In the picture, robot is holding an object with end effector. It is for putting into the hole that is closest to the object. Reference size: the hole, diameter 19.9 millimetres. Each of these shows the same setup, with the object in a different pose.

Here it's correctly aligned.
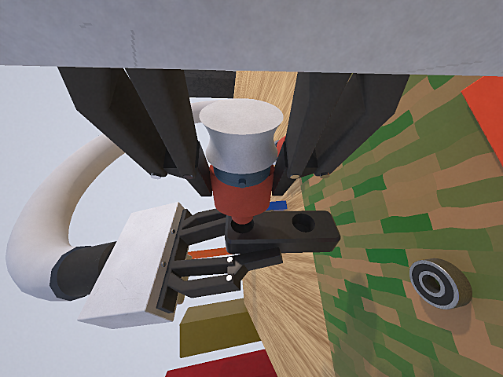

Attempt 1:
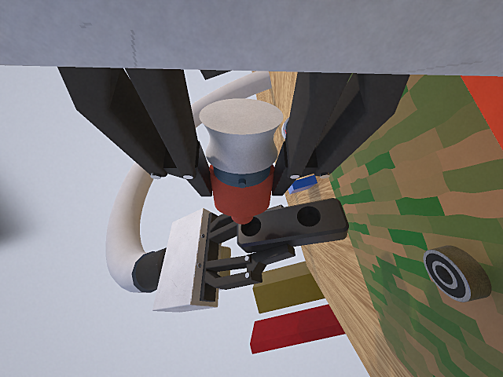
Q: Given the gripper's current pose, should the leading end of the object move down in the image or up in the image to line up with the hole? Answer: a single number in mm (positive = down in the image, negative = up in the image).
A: -2.7

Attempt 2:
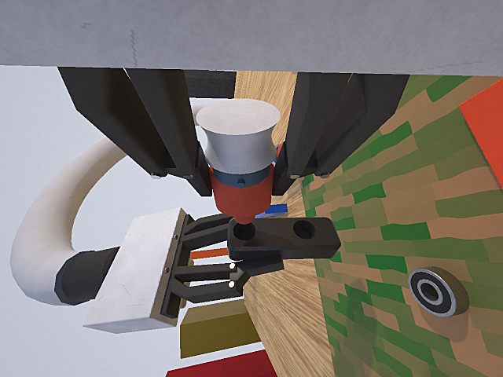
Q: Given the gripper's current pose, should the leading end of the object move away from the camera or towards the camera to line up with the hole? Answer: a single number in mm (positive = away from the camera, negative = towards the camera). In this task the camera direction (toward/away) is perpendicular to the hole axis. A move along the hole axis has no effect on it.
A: -2.7

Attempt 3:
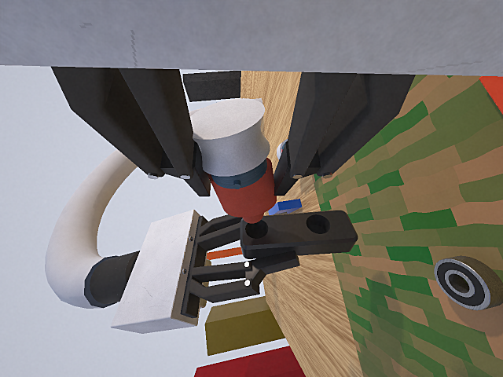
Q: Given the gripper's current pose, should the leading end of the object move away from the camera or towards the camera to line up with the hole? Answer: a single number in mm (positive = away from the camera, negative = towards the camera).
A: -2.8

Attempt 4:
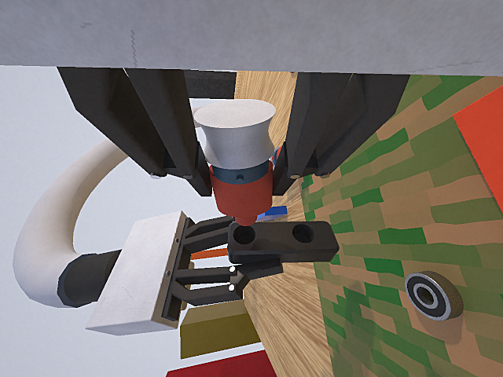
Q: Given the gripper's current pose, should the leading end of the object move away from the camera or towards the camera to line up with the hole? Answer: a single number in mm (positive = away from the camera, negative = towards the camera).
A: -1.3

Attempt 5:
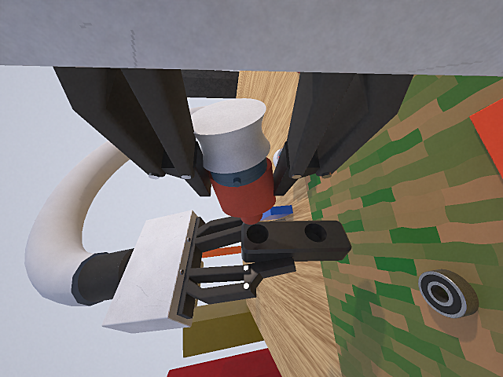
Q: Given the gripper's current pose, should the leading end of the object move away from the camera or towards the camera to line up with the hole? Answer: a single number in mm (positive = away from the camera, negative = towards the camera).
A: -0.6
